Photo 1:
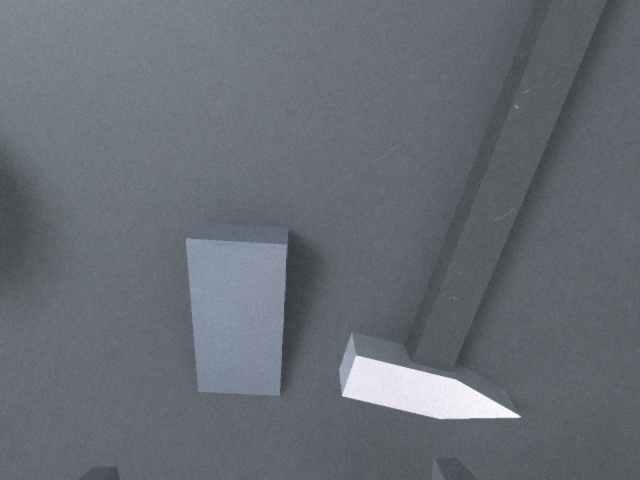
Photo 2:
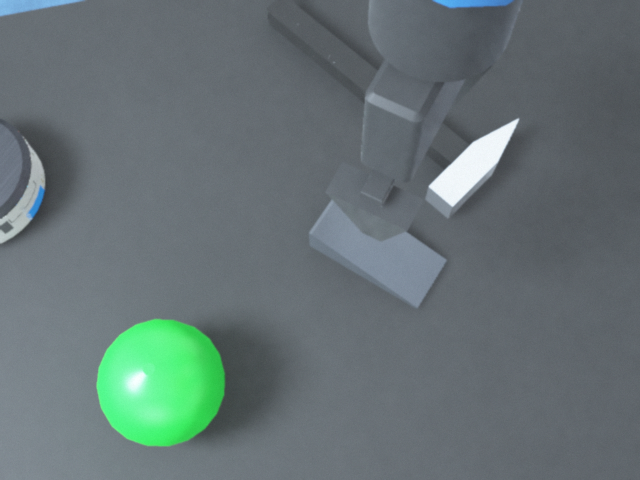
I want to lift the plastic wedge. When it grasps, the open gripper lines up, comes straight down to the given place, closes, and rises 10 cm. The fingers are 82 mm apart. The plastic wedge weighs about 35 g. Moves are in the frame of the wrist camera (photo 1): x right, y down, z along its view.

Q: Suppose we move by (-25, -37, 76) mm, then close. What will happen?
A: It's held firmly, and lifts cleanly.

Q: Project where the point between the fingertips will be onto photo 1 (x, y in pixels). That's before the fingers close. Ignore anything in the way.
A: (234, 300)
